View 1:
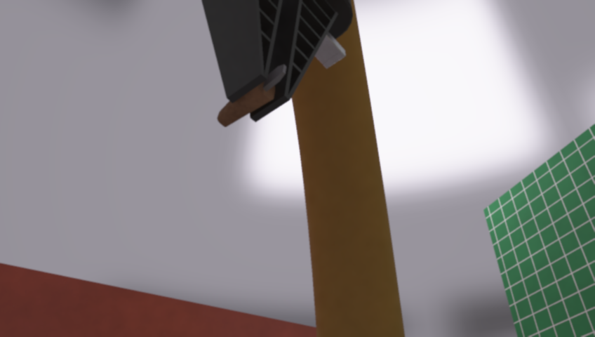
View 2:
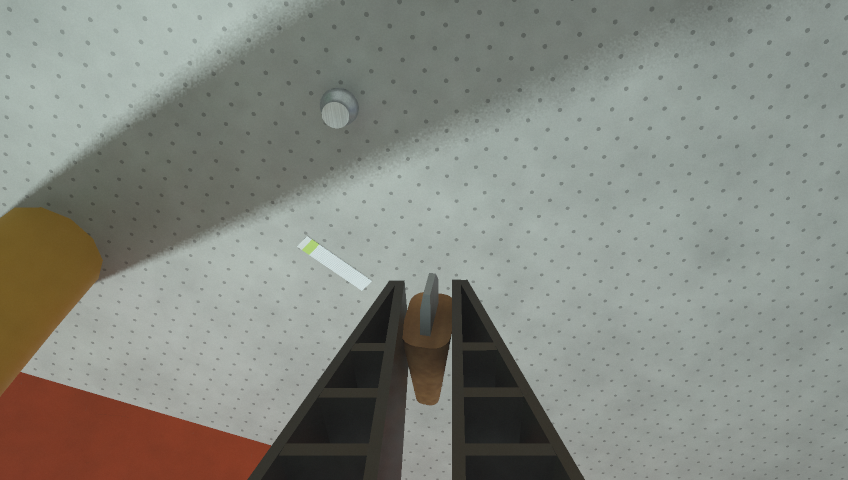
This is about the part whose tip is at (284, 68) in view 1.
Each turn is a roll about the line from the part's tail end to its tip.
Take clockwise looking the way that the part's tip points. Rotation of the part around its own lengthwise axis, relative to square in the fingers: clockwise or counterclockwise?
Counterclockwise

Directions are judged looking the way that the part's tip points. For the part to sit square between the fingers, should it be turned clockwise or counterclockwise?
Clockwise
